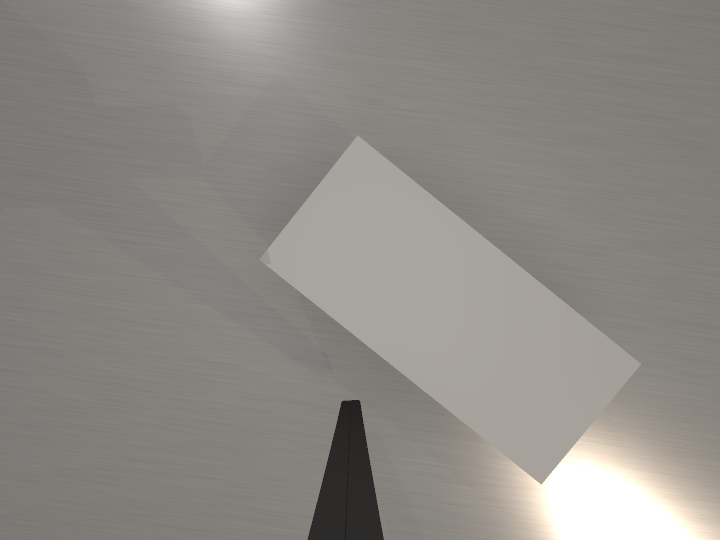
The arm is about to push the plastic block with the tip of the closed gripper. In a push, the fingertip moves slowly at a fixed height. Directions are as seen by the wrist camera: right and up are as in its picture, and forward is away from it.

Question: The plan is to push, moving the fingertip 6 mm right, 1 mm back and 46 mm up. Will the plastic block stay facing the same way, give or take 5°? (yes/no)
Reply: no
